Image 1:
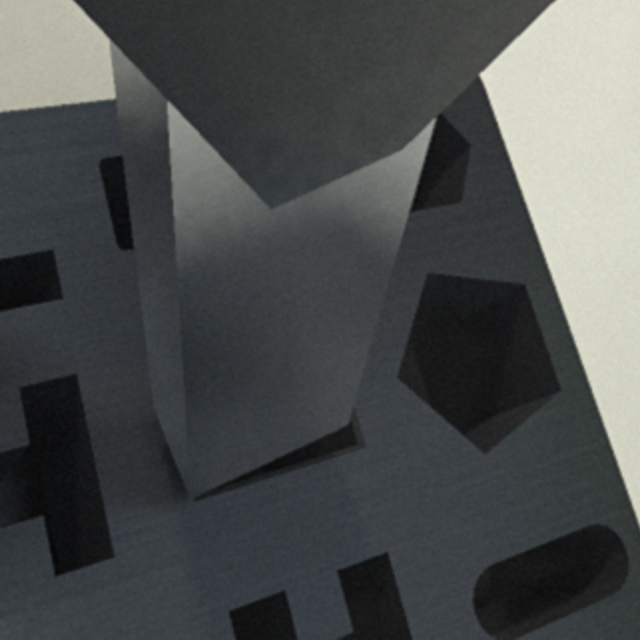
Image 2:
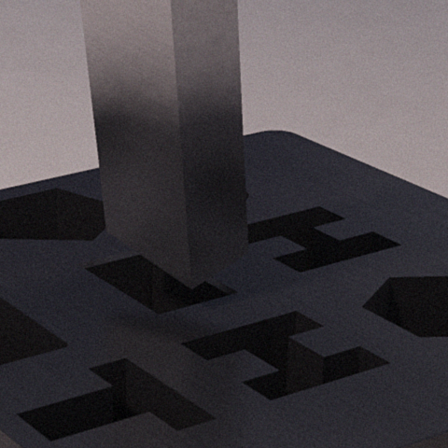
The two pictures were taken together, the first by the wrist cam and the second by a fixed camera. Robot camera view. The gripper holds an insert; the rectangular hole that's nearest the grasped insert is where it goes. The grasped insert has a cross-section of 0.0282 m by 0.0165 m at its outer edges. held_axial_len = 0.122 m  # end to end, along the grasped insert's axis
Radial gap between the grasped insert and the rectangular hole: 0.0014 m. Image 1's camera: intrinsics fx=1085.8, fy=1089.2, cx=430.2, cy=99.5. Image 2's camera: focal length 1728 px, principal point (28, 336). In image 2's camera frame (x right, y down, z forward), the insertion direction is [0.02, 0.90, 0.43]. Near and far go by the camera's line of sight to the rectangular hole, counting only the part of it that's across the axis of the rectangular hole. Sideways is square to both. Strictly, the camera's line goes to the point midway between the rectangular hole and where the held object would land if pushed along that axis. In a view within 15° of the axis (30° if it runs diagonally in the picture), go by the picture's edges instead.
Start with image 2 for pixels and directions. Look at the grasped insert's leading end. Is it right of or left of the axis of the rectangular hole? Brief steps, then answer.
Tip at (176, 246), rectangular hole at (156, 278)
Gap along the axis ≈ 9.7 mm
Pushed straight in, it lands at (176, 286)
Its miss has a component of 19.8 px right
Scale that way ≈ 4.49 px/mm
Offset = 19.8 / 4.49 = 4.4 mm
Answer: right
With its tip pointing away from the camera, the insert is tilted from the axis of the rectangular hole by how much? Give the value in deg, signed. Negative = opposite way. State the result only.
17
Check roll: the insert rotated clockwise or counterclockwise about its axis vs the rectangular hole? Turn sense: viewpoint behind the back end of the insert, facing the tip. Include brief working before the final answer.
Across its tip, its midline runs from (152, 261) to (200, 231)
Matched to the rectangular hole, that would run from (150, 259) to (202, 233)
So it's rolled about 6° counterclockwise
Answer: counterclockwise
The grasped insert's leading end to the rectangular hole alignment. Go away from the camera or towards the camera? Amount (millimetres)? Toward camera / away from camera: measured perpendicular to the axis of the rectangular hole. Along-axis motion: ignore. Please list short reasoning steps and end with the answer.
Image 2: tip at (176, 246), rectangular hole at (156, 278)
Image 1: tip at (251, 418), rectangular hole at (268, 414)
Let g be the gap along the axis, d the offset away from image 2's camera, and s the offset to the right in image 2
s ≈ 4.4 mm
In image 2 it looks 7.0 mm out along the axis: 0.92 g + 0.4 d = 7.0
In image 1 it looks -0.7 mm across the axis (down is positive): 0.76 d + 0.65 s = -0.7
Solving: g = 9.6 mm, d = -4.7 mm
Answer: away, 4.7 mm
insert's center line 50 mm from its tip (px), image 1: (262, 287)
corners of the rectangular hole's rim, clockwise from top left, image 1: (172, 382), (331, 342), (360, 443), (198, 494)
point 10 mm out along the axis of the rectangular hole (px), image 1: (285, 403)
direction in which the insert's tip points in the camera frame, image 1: [-0.16, 0.58, 0.80]
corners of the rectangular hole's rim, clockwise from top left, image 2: (83, 264), (152, 247), (232, 292), (159, 311)
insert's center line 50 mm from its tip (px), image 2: (161, 54)
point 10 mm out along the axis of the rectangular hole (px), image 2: (156, 236)
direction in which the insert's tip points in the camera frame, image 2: [0.12, 0.73, 0.67]
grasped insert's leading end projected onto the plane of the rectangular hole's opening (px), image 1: (235, 428)
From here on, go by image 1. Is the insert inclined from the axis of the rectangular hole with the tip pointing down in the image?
yes
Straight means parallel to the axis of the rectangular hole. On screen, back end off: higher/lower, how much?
Higher, 16°
